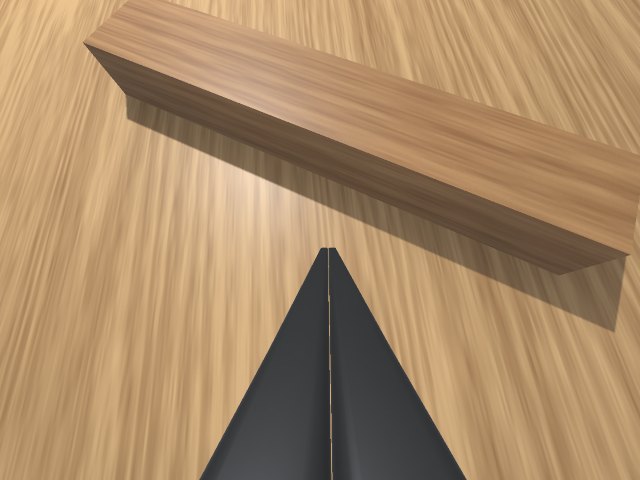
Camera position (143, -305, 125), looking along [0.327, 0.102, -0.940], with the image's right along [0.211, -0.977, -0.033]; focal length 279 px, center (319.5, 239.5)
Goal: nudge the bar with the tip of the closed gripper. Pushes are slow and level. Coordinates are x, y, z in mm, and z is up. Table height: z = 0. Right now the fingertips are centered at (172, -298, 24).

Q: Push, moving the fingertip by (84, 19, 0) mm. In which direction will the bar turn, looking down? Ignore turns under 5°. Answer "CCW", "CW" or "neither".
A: neither
